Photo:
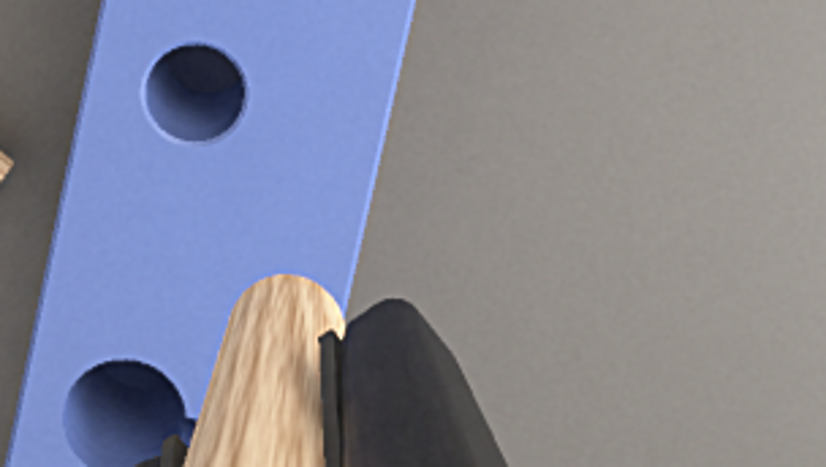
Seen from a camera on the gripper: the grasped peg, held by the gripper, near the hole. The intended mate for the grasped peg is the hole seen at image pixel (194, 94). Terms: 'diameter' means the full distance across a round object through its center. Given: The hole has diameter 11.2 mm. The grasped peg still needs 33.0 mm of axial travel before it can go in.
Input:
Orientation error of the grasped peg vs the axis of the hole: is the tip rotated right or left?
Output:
Right

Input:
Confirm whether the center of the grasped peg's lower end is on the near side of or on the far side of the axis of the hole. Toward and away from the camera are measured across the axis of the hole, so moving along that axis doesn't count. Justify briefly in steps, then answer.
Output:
Tip at [286, 335], hole at [194, 94]
Gap along the axis ≈ 33.0 mm
Pushed straight in, it lands at [291, 205]
Its miss has a component of 94.8 px to the far side
Scale that way ≈ 8.72 px/mm
Offset = 94.8 / 8.72 = 10.9 mm
Answer: Far side

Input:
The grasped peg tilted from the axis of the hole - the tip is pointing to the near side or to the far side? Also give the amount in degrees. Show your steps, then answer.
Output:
Tip at [286, 335]
20 mm back along its center line: [274, 411]
If it were straight, that would be at [281, 453]
The difference has a component of 39.2 px to the near side
At about 12.98 px/mm, that's 39.2 / 12.98 = 3.0 mm
Its back end leans asin(3.0 / 20) = 9° that way, so its tip points to the far side
Answer: Far side, 9°

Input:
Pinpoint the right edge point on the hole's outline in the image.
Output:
[243, 102]

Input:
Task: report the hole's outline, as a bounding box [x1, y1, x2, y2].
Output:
[144, 45, 243, 142]

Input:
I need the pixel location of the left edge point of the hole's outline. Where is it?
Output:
[145, 86]

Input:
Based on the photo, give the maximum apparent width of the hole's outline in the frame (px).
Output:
100 px

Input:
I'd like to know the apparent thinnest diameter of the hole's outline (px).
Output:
97 px
